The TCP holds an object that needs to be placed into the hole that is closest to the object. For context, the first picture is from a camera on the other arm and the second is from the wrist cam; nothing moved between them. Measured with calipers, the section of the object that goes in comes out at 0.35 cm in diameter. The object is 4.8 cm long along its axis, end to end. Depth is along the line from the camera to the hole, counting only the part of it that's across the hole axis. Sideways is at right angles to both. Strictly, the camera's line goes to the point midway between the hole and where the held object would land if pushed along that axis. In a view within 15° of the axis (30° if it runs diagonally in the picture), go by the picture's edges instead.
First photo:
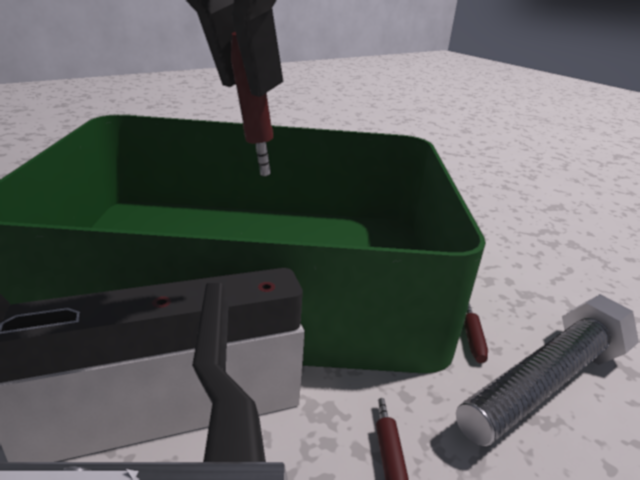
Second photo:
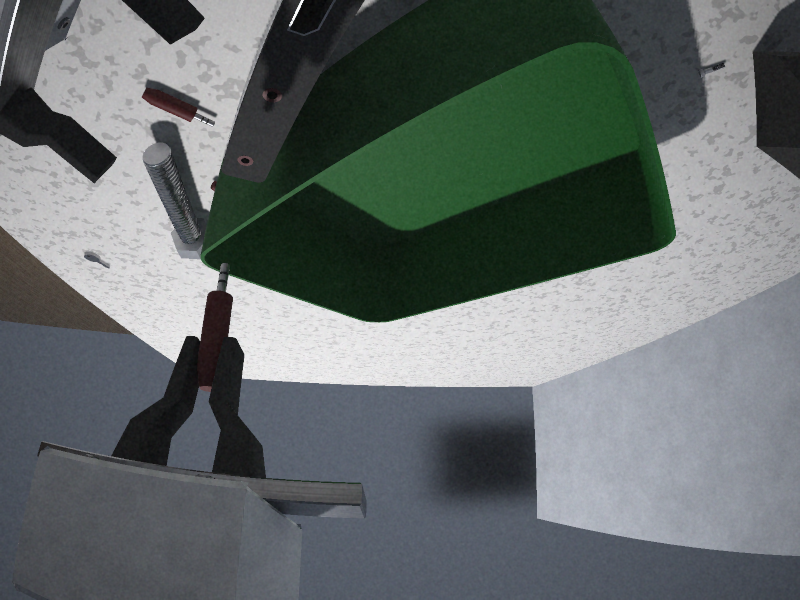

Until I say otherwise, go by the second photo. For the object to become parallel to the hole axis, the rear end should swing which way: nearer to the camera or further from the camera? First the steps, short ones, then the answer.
Tip at [225, 264]
30 mm back along its center line: [214, 338]
If it were straight, that would be at [214, 343]
The difference has a component of 3.4 px nearer to the camera
At about 0.67 px/mm, that's 3.4 / 0.67 = 5.1 mm
Its rear end leans asin(5.1 / 30) = 10° that way, so its tip points further from the camera
=> further
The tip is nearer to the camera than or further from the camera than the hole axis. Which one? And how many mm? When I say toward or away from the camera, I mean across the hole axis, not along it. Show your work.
The second photo: tip at [225, 264], hole at [245, 160]
The first photo: tip at [265, 174], hole at [266, 286]
Let g be the gap along the axis, d the offset away from the second photo's camera, and s the offset to the right in the second photo
s ≈ 0.4 mm
In the second photo it looks 38.7 mm out along the axis: 0.79 g + 0.61 d = 38.7
In the first photo it looks -1.0 mm across the axis (right is positive): 0.94 d - 0.33 s = -1.0
Solving: g = 49.7 mm, d = -0.9 mm
=> nearer, 0.9 mm
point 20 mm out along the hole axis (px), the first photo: [267, 245]
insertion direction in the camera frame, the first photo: [-0.07, 0.86, 0.50]
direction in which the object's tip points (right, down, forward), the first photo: [0.08, 0.82, 0.57]
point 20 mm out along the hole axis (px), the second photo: [236, 199]
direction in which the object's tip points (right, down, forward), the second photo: [-0.06, -0.87, 0.49]
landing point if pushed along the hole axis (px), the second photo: [246, 159]
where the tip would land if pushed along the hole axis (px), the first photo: [264, 286]
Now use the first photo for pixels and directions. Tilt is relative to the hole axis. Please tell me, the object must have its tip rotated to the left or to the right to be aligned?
To the left.
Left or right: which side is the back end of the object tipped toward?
Left
